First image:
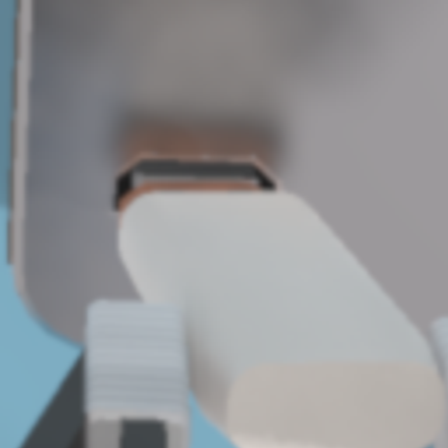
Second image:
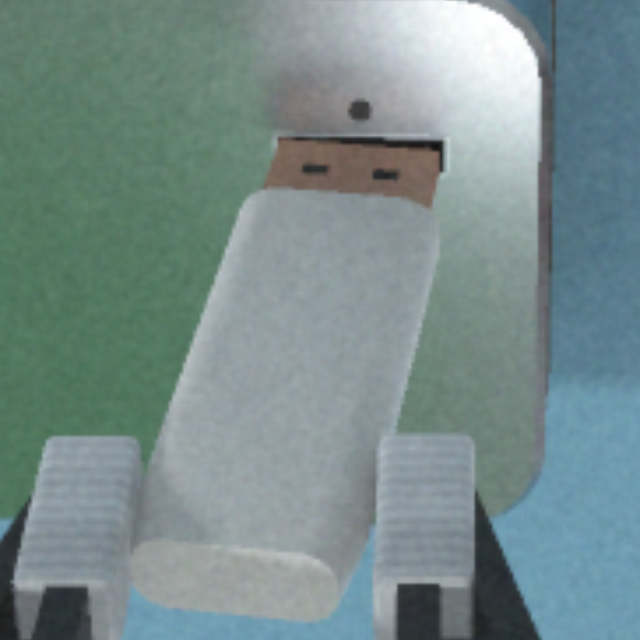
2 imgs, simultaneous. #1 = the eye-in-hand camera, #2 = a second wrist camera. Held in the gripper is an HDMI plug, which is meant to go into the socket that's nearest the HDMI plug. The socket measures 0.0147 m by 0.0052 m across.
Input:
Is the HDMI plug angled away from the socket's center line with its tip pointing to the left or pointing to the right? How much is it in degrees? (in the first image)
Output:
left, 7.6°
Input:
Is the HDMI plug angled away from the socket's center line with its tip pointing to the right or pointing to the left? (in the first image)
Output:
left
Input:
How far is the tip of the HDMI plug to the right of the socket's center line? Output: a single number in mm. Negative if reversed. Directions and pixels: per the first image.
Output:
-0.3
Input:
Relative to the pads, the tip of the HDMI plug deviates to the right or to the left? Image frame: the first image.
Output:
left
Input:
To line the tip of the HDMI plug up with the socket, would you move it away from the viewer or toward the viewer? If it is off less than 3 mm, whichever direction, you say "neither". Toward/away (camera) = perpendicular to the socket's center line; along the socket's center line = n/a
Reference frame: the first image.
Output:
neither
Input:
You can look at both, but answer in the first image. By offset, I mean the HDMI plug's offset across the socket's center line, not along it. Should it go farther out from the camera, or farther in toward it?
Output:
Farther in toward the camera, 1.0 mm.
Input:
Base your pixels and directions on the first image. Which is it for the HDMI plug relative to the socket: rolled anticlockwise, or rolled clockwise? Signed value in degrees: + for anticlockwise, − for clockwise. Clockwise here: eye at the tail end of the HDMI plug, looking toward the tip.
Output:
0.0
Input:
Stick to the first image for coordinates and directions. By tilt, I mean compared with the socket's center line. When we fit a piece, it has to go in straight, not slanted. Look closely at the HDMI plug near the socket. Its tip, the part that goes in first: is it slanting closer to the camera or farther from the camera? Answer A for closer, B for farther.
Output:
B
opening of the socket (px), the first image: (195, 187)
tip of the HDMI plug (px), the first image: (196, 204)
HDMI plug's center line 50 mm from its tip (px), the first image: (334, 406)
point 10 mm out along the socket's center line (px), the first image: (203, 227)
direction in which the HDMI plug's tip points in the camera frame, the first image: [-0.09, -0.29, 0.95]
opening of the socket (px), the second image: (361, 163)
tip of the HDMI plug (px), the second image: (360, 164)
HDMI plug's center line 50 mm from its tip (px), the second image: (235, 575)
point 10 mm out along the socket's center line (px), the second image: (354, 223)
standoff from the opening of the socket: 1.8 mm
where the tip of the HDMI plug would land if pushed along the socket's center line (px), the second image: (361, 153)
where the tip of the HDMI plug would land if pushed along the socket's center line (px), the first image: (194, 197)
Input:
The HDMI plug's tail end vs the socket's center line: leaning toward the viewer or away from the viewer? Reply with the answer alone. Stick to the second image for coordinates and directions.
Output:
away
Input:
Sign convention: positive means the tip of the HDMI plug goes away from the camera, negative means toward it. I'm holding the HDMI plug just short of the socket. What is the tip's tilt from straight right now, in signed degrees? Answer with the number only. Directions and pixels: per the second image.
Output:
-6.0
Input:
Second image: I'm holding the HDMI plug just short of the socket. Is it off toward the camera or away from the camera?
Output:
It's off toward the camera.
